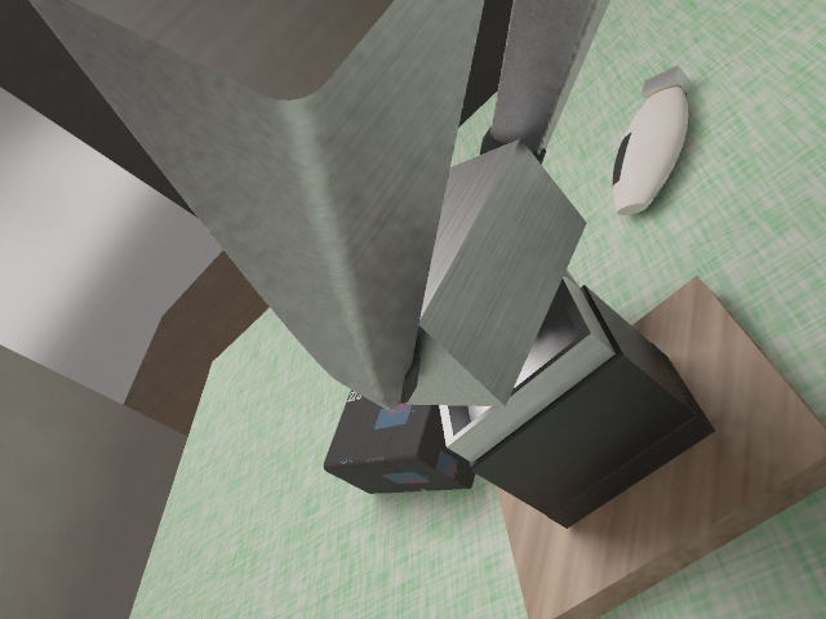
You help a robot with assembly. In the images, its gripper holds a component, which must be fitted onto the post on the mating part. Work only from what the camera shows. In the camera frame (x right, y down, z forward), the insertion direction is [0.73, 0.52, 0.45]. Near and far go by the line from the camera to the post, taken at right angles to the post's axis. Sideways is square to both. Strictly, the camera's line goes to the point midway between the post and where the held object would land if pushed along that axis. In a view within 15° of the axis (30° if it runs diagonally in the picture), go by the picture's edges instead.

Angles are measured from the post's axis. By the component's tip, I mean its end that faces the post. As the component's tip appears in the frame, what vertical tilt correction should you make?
Tip tilted up

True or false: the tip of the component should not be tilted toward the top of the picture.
False

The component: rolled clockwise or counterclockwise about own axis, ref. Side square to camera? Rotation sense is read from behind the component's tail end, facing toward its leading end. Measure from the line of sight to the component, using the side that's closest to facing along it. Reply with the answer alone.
Counterclockwise

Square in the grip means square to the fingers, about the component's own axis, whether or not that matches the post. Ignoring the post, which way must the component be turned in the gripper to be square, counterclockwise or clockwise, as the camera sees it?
It must be turned clockwise in the gripper.

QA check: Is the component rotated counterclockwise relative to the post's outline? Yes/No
Yes

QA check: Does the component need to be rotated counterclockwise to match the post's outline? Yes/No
No

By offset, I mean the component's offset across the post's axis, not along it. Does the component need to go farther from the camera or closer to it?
Farther from the camera, by 2 mm.

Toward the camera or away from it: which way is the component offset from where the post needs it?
Toward
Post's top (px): (503, 357)
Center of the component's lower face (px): (497, 315)
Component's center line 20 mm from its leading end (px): (447, 263)
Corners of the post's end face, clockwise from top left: (434, 376), (558, 270), (591, 333), (446, 447)
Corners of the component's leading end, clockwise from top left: (490, 247), (587, 223), (506, 407), (407, 405)
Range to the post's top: 17.6 cm
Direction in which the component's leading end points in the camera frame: [0.65, 0.62, 0.44]

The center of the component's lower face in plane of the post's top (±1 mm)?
No
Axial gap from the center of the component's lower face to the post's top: 11 mm
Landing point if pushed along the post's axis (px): (525, 336)
